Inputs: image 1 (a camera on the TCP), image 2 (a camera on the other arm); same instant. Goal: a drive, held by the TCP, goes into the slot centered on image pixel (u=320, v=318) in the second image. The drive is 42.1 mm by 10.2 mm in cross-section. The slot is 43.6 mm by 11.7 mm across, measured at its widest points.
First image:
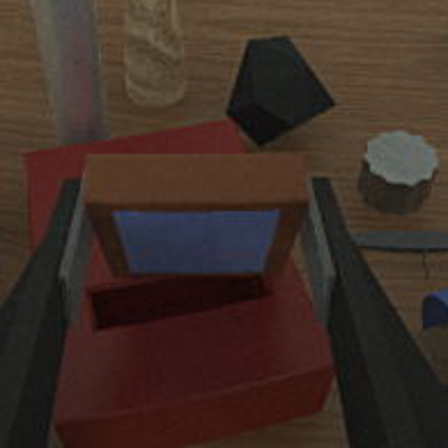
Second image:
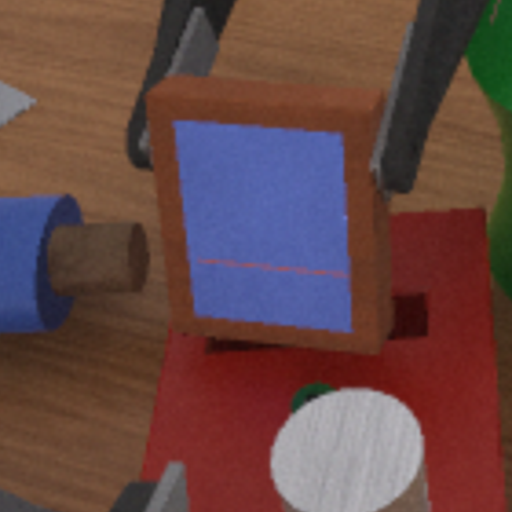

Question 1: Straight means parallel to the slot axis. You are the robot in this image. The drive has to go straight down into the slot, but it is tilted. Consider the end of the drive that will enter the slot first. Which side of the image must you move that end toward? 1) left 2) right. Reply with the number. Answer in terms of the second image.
2
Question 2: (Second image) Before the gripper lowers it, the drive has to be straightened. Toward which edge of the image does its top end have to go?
Left
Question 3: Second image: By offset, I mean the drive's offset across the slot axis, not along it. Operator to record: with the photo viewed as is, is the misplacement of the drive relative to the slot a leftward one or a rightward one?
Leftward
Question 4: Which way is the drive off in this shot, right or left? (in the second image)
It's off to the left.
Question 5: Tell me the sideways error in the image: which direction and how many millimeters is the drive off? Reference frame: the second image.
Left, 8 mm
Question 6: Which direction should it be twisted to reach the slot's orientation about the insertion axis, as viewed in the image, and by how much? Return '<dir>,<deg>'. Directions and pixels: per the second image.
counterclockwise,14
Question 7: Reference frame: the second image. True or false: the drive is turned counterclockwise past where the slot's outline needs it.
False
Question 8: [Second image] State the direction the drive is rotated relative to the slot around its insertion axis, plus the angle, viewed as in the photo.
clockwise, 14°
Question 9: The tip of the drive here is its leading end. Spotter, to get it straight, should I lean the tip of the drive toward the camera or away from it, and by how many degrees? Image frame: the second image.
Away from the camera, 17°
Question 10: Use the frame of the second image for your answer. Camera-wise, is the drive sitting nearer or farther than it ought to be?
nearer
